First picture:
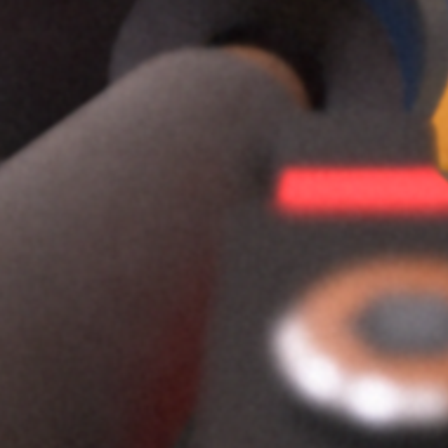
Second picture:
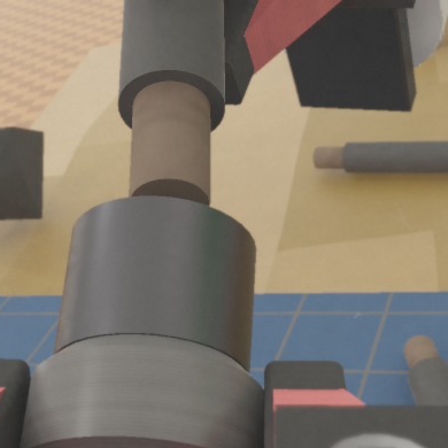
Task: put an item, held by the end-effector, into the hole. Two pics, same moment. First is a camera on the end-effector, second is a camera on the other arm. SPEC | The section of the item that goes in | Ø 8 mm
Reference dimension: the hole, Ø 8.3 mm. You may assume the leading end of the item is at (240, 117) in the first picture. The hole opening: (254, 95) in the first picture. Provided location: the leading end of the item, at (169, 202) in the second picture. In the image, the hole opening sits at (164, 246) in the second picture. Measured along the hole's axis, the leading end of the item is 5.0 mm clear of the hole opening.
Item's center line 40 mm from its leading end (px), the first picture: (64, 315)

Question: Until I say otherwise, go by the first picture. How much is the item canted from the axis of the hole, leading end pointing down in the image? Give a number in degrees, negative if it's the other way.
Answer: 5

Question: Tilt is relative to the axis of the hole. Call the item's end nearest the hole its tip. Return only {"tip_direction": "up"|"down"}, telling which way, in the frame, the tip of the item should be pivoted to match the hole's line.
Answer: {"tip_direction": "up"}
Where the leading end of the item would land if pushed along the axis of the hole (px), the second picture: (165, 247)

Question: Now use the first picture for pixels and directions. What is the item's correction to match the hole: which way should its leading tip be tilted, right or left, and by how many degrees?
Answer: Right, 3 degrees
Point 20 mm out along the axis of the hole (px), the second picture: (182, 79)
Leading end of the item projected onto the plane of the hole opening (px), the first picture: (257, 95)
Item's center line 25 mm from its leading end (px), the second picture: (173, 18)
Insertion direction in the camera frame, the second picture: [-0.04, 0.90, -0.44]
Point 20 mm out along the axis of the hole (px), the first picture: (175, 198)

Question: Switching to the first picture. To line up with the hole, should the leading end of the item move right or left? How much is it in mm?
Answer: 0 mm

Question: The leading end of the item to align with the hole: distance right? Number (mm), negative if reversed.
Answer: 0
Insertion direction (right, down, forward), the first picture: [0.13, -0.19, 0.97]
